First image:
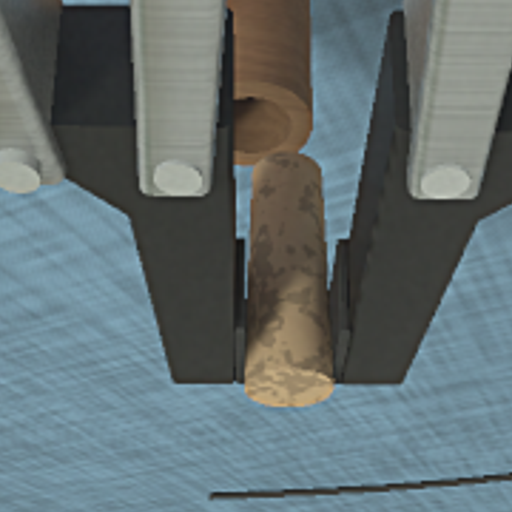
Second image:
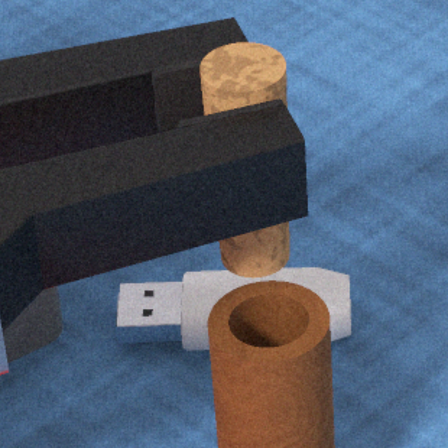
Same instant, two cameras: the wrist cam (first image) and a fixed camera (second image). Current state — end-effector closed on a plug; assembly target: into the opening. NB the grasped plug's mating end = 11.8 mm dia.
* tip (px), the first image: (287, 174)
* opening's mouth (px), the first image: (251, 126)
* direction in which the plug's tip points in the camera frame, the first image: [0.00, -0.94, 0.34]
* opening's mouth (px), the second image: (268, 320)
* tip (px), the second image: (255, 255)
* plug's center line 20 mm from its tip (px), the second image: (248, 153)
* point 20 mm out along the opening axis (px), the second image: (262, 220)
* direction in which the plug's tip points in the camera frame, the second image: [-0.02, 0.78, 0.63]
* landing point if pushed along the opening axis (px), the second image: (258, 298)
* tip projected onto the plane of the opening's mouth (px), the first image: (286, 127)
